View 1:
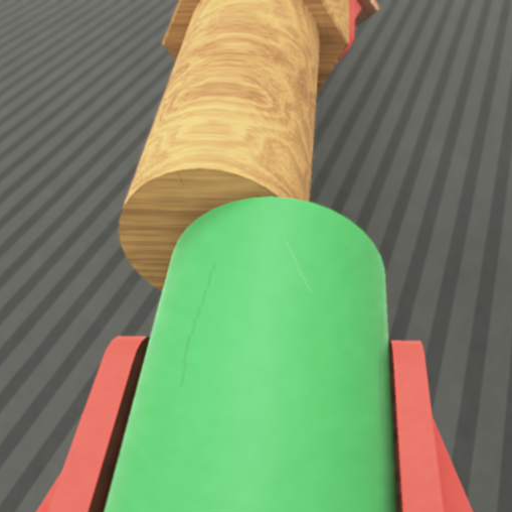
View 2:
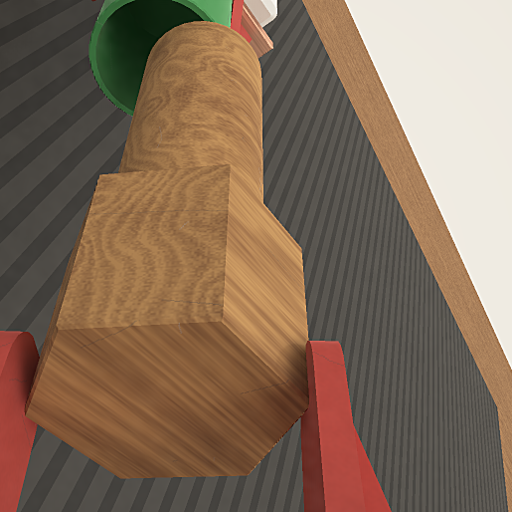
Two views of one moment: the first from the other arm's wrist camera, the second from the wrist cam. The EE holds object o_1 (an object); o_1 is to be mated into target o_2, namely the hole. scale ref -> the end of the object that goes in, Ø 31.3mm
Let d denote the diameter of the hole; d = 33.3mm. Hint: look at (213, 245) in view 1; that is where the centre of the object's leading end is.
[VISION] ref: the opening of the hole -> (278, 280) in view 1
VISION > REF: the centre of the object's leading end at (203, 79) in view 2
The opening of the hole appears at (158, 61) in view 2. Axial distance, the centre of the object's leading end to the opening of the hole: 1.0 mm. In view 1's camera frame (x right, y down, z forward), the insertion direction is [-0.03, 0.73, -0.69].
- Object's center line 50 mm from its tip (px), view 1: (245, 90)
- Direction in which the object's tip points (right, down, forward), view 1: [-0.03, 0.73, -0.69]
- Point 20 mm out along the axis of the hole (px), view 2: (149, 98)
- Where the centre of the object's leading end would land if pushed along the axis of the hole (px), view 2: (203, 77)
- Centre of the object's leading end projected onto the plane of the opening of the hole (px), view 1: (212, 249)

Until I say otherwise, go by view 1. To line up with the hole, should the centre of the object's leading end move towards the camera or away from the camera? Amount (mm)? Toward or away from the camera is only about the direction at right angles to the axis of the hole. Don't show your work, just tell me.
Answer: Away, 4.8 mm

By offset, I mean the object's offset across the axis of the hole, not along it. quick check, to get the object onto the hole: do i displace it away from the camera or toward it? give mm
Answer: away from the camera, 4.8 mm
